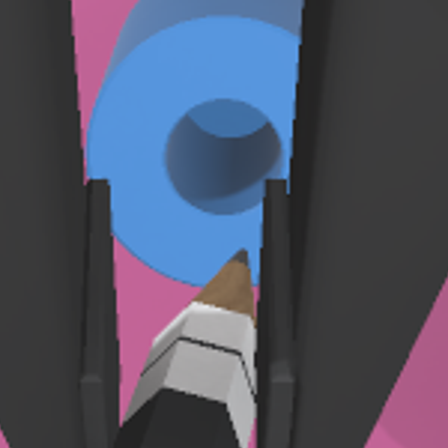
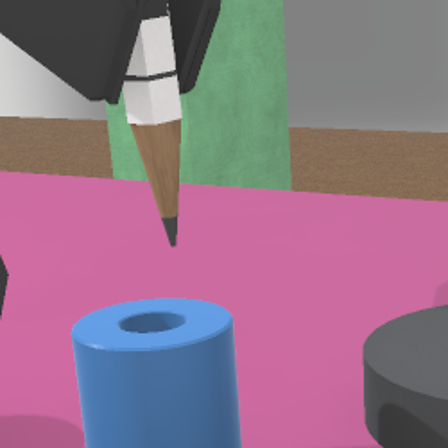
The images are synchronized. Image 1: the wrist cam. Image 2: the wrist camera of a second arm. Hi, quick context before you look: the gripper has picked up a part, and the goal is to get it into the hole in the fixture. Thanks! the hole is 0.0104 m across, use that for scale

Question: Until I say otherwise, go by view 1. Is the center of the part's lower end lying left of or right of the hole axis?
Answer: right
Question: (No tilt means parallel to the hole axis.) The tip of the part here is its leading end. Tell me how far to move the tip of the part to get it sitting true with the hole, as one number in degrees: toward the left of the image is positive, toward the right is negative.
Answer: 6°
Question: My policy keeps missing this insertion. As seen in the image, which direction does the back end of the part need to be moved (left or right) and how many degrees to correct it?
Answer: Right, 6 degrees
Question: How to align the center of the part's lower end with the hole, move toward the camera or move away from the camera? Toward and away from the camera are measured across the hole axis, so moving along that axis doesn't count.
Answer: toward
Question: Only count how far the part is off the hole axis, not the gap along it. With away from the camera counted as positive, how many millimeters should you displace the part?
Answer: -4 mm
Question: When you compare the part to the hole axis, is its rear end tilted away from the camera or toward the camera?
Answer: away
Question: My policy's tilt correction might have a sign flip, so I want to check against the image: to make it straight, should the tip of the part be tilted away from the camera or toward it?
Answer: The tip should be tilted away from the camera.
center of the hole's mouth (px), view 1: (224, 159)
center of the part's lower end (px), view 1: (242, 253)
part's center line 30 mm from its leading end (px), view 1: (188, 422)
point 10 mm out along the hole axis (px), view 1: (220, 195)
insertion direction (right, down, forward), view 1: [0.05, -0.49, 0.87]
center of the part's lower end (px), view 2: (173, 245)
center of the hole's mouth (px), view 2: (152, 321)
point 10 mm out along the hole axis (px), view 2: (146, 258)
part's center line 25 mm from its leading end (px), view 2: (149, 74)
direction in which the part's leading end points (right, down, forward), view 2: [0.07, 0.88, 0.47]
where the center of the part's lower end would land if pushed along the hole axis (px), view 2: (180, 323)
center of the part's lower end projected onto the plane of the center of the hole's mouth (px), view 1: (244, 207)
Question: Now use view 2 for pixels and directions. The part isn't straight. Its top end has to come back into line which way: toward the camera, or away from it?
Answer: away
